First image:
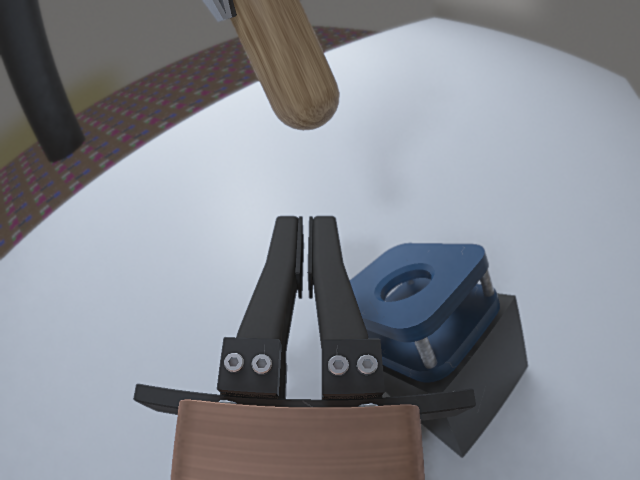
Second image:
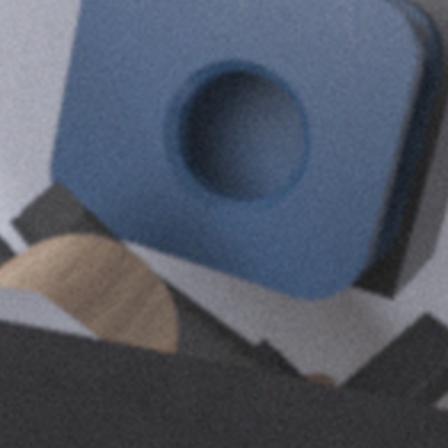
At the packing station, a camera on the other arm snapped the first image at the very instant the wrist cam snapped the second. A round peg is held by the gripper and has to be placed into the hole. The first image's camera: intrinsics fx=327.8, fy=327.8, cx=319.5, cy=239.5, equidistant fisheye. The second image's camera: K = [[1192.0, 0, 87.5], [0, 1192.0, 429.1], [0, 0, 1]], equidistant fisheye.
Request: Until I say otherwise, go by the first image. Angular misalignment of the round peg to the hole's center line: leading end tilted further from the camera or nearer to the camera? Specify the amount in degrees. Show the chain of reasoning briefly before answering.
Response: If it were straight, the round peg would be seen about 93° from end-on
It's seen about 85° from end-on
Its rear end leans 93 - 85 = 8° nearer to the camera, so its leading end points further from the camera
Answer: further, 8°
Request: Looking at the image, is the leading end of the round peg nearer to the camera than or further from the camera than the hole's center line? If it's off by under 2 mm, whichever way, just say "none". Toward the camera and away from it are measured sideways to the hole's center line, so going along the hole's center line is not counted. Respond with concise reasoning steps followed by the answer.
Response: The first image: leading end at [318, 127], hole at [403, 281]
The second image: leading end at [105, 305], hole at [235, 137]
Let g be the gap along the axis, d the offset away from the first image's camera, and s the offset to the right in the first image
s ≈ -3.6 mm
In the first image it looks 55.2 mm out along the axis: 0.89 g + 0.46 d + 0.01 s = 55.2
In the second image it looks 15.0 mm across the axis (down is positive): -0.91 d - 0.41 s = 15.0
Solving: g = 69.7 mm, d = -14.9 mm
Answer: nearer
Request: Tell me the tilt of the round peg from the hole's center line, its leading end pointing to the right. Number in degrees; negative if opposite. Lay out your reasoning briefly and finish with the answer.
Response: Leading end at [318, 127]
30 mm back along its center line: [281, 44]
If it were straight, that would be at [276, 50]
The difference has a component of 7.0 px to the right
At about 3.1 px/mm, that's 7.0 / 3.1 = 2.3 mm
Its rear end leans asin(2.3 / 30) = 4° that way, so its leading end points to the left
Answer: -4
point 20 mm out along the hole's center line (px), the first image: [385, 240]
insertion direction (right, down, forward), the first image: [0.46, 0.85, 0.25]
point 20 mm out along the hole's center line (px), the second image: [195, 149]
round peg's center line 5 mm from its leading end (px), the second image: [93, 317]
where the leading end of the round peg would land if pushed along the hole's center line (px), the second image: [274, 215]
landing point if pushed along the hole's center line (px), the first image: [402, 301]
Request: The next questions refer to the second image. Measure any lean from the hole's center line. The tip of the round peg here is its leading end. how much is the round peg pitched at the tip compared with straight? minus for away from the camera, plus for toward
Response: -7°
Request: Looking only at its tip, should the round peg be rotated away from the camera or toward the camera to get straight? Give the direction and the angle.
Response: Toward the camera, 7°
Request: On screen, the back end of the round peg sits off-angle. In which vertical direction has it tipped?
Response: Down
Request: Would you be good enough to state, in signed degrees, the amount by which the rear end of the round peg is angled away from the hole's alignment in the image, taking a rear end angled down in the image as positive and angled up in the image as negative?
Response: +7°
